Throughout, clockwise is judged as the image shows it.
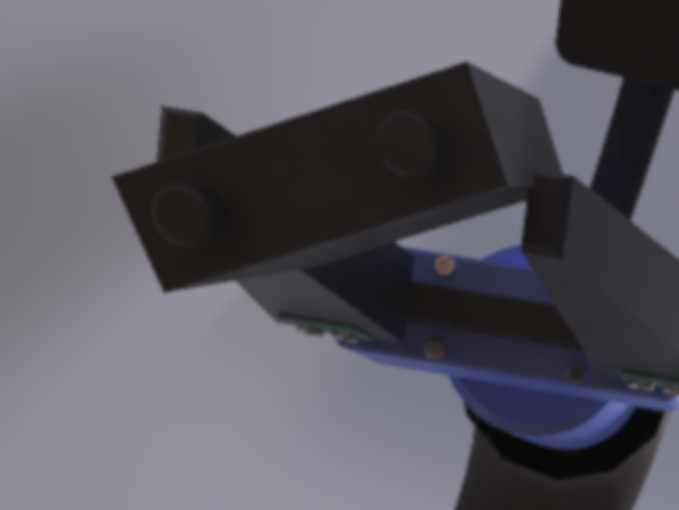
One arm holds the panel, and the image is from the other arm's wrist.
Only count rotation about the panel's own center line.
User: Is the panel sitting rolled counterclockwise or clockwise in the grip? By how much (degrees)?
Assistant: 25 degrees counterclockwise
